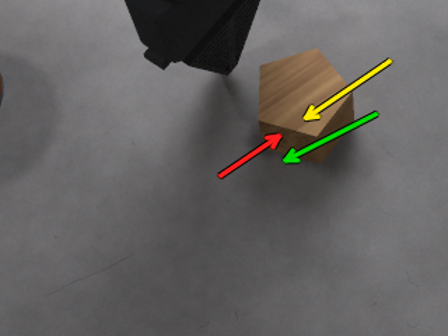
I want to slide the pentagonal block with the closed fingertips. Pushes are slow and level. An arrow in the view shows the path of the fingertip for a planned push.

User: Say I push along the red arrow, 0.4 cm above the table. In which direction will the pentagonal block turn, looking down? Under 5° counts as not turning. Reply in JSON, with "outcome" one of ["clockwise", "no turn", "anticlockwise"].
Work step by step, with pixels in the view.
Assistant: The push goes from [220, 175] to [279, 136].
In the view, it goes mostly right.
The center of mass is at [303, 106]. Projected to the push's height, it's at [304, 118].
The push's line passes through the center of mass.
Pushing right, through the center of mass, slides it with almost no turn.
Answer: {"outcome": "no turn"}
